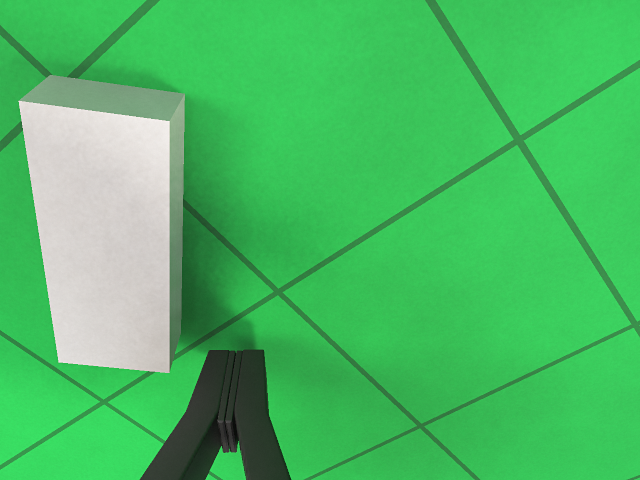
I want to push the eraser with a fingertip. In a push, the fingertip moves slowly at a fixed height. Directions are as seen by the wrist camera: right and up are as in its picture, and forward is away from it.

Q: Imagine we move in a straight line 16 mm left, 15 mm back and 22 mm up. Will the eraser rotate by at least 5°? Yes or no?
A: Yes
